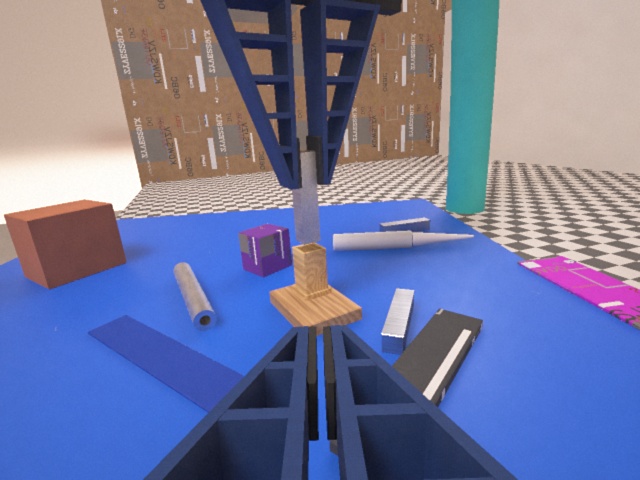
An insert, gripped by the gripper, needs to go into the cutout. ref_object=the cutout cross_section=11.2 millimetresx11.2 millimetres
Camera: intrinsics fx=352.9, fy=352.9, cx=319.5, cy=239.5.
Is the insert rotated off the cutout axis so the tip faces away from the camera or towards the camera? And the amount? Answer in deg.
0 degrees
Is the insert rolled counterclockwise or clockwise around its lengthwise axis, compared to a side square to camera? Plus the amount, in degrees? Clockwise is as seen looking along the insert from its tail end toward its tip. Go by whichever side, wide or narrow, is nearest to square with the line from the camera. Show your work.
Across its tip, its midline runs from (300, 242) to (316, 238)
Square to the camera, that would run from (299, 241) to (317, 240)
So it's rolled about 26° counterclockwise
So: counterclockwise, 26 degrees
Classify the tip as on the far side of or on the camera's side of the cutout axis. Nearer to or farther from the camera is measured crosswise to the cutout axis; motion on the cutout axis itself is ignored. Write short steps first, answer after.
Tip at (308, 240), cutout at (308, 247)
Gap along the axis ≈ 7.0 mm
Pushed straight in, it lands at (309, 252)
Its miss has a component of 4.5 px towards the camera
Scale that way ≈ 0.58 px/mm
Offset = 4.5 / 0.58 = 7.8 mm
So: camera's side
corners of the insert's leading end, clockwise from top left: (296, 240), (311, 236), (320, 241), (304, 245)
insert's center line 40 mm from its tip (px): (303, 169)
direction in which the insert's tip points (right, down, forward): [0.06, 0.95, 0.31]
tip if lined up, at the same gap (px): (307, 236)
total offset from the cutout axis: 7.9 mm
